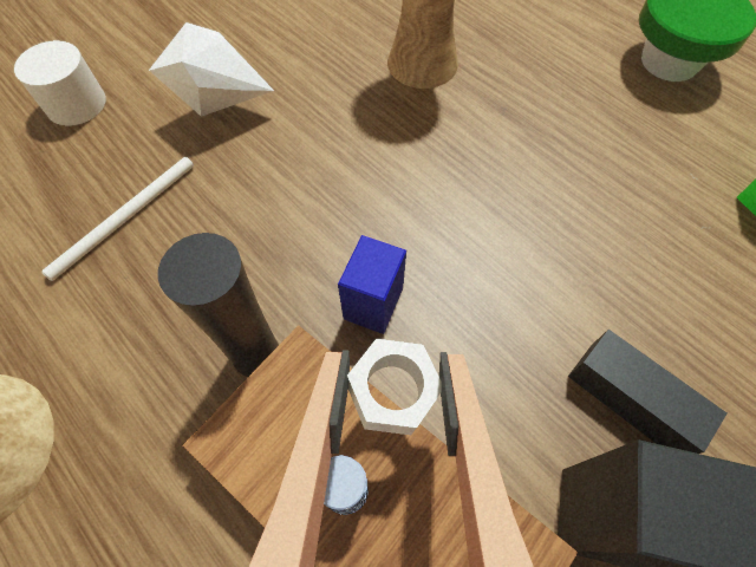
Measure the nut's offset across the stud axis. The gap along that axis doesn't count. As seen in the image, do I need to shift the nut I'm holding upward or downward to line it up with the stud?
downward

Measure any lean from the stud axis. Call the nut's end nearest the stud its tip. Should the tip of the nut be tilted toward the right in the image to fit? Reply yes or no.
yes

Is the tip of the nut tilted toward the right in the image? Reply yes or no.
no

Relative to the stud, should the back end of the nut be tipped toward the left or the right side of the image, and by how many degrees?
Toward the left side, 4 degrees

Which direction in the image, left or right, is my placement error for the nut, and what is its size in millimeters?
Right, 11.9 mm

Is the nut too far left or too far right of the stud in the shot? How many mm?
Right, 11.9 mm

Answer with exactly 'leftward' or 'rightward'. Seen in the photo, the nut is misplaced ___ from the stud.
rightward
